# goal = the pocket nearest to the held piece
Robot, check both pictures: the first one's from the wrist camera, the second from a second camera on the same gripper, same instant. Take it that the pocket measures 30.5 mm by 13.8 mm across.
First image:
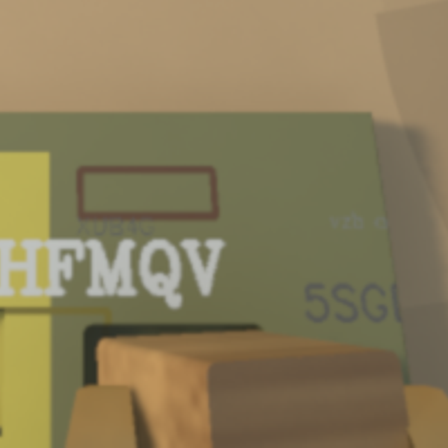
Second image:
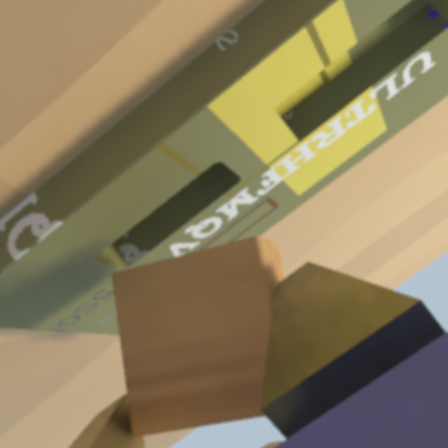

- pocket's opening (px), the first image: (176, 370)
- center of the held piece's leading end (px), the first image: (186, 382)
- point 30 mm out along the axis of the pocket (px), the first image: (211, 410)
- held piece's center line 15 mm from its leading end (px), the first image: (245, 398)
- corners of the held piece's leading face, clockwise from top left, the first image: (97, 338), (262, 330), (271, 423), (100, 441)
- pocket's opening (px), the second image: (169, 218)
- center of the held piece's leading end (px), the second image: (194, 259)
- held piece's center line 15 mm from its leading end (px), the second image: (208, 340)
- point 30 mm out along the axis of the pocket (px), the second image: (252, 352)
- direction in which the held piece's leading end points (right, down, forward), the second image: [-0.17, -0.95, 0.28]
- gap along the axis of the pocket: 9.9 mm
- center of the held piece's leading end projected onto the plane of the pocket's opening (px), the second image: (169, 218)
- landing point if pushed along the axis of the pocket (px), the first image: (176, 370)
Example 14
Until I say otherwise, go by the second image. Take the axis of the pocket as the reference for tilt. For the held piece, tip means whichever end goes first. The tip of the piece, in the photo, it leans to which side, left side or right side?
right
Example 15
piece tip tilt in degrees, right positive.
21.5
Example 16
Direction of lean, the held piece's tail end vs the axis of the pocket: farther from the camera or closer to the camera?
farther
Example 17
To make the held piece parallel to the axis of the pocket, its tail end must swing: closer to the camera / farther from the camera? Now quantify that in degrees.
7.4° closer
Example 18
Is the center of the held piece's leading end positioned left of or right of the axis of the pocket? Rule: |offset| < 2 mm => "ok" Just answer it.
ok
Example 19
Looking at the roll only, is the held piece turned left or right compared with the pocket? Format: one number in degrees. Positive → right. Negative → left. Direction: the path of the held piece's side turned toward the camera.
0.0
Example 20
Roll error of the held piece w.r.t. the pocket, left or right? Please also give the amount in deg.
0.0°
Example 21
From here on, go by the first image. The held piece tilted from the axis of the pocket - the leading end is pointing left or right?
left
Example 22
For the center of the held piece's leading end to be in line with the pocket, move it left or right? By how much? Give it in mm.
0.1 mm left
